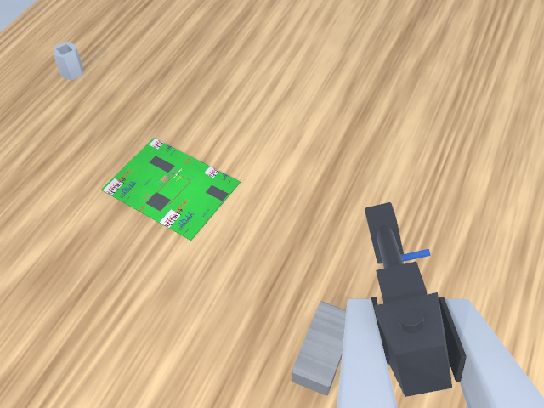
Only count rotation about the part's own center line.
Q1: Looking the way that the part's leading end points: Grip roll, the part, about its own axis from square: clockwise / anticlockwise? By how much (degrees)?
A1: anticlockwise, 16°

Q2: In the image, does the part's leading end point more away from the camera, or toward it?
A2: away
